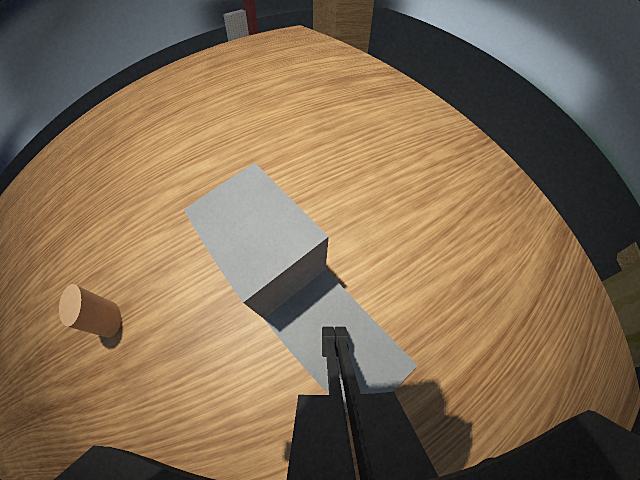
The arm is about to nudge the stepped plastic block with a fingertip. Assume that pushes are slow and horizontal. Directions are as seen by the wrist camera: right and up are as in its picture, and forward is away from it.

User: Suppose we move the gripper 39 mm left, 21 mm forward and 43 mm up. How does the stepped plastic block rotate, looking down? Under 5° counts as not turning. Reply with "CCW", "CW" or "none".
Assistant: none

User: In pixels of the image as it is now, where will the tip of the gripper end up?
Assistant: [274, 264]

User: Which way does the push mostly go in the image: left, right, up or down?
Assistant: up
